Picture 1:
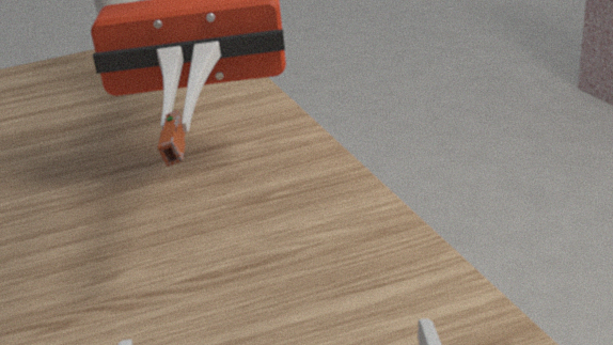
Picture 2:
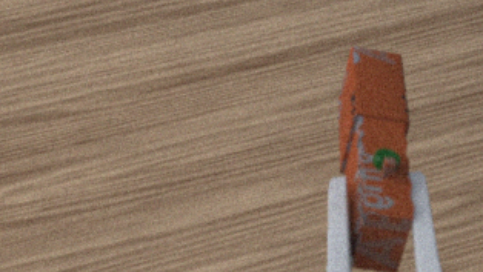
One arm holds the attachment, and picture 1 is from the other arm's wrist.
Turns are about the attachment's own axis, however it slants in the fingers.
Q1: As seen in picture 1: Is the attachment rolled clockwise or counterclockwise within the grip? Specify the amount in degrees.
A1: 15.9° counterclockwise
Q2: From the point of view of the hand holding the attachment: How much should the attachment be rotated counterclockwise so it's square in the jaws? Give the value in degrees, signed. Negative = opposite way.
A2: 15.9
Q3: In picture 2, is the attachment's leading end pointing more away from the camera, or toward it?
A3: Away
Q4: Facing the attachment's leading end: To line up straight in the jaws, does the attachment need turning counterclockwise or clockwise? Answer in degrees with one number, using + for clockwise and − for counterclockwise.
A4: 15.9
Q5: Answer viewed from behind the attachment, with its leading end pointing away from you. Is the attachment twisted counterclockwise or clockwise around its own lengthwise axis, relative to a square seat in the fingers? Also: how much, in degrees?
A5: 15.9° clockwise
